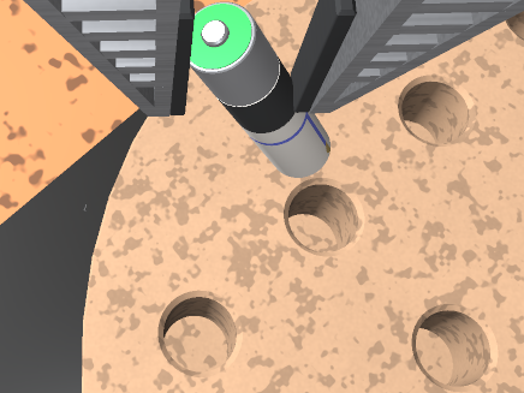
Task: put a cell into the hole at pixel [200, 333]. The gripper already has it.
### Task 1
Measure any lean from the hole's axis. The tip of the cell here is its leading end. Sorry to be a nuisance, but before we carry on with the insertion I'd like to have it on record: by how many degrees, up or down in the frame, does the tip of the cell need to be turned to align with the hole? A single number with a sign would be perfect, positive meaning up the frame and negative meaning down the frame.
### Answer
+2.4°

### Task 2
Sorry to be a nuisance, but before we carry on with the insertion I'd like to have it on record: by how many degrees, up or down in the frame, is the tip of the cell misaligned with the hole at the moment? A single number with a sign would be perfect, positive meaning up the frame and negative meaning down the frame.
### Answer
-2.4°

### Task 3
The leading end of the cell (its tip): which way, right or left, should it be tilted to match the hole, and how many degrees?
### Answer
Left, 22.3°

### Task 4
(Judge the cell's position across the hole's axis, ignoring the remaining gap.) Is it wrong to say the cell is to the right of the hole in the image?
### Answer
No

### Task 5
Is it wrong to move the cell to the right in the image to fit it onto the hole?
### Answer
Yes

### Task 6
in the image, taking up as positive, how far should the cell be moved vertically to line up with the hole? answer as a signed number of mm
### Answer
-27.8 mm

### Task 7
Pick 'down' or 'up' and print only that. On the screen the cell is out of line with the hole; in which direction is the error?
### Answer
up

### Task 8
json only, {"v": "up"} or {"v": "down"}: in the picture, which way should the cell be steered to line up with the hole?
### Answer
{"v": "down"}
